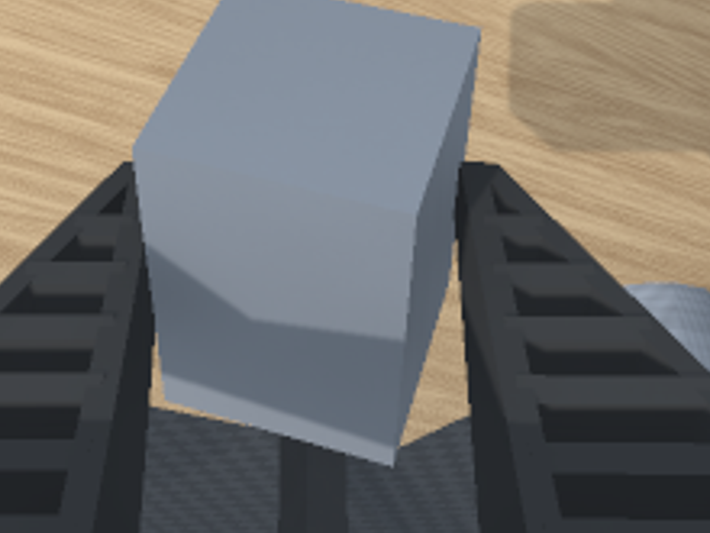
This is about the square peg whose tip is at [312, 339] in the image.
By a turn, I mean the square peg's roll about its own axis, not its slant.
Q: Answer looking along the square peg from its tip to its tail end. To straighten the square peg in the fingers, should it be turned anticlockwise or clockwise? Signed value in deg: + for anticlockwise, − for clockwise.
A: -18
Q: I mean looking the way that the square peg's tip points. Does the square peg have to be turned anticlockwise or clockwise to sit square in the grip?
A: Anticlockwise
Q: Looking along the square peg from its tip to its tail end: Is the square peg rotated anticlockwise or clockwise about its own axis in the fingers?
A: Anticlockwise
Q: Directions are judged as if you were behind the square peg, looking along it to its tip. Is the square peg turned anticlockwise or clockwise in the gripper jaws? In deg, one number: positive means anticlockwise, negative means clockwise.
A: -18
